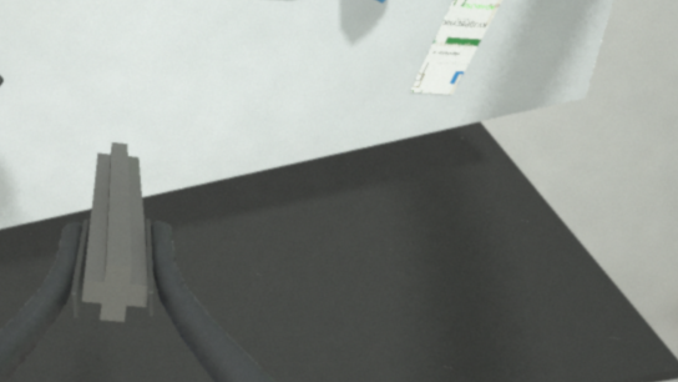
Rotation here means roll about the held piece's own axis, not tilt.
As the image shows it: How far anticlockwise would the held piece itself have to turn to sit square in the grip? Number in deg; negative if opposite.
8
